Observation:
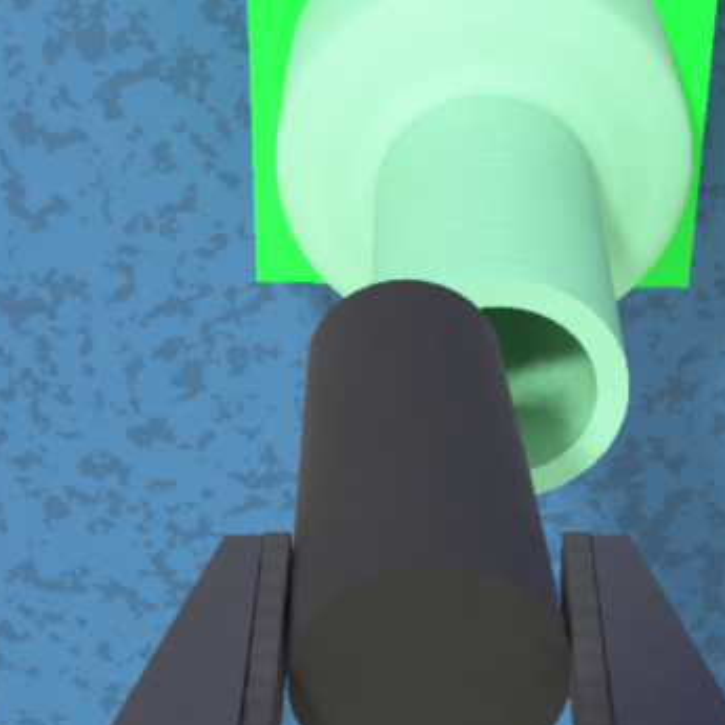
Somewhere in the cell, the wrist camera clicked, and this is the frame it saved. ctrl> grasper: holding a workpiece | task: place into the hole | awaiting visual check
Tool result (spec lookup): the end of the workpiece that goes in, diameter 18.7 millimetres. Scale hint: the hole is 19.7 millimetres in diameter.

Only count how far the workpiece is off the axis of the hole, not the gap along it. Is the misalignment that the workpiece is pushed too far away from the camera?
No
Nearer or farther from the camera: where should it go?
farther
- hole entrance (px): (497, 393)
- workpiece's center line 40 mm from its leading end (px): (428, 662)
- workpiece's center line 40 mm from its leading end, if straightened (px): (398, 663)
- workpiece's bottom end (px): (403, 363)
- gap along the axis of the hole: 15.9 mm
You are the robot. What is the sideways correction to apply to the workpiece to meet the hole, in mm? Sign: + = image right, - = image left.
+8.6 mm
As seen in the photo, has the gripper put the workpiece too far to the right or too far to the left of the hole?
It has put it too far to the left.
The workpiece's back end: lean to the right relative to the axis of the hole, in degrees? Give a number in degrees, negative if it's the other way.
3
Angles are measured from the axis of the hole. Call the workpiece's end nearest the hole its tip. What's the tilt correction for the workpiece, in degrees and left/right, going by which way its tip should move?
3° right
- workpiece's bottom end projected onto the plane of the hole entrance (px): (405, 275)
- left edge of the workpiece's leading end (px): (307, 368)
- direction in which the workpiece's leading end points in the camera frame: [-0.05, -0.52, 0.86]
